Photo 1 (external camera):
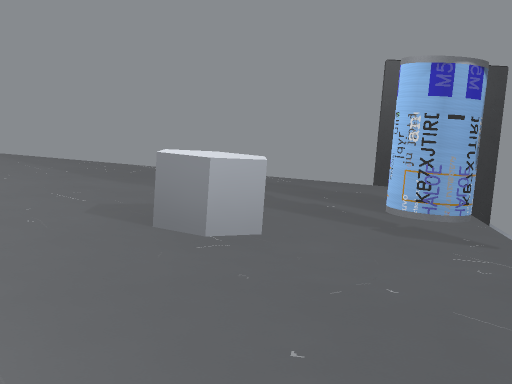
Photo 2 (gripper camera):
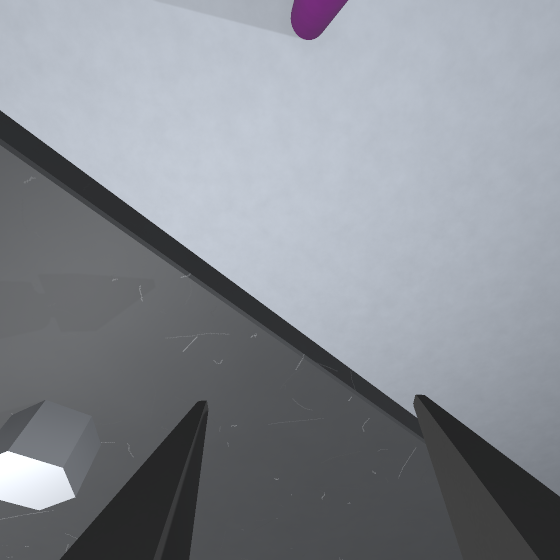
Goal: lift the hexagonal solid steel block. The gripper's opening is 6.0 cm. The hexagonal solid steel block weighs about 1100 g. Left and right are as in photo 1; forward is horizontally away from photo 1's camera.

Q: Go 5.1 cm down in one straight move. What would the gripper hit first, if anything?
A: Nothing
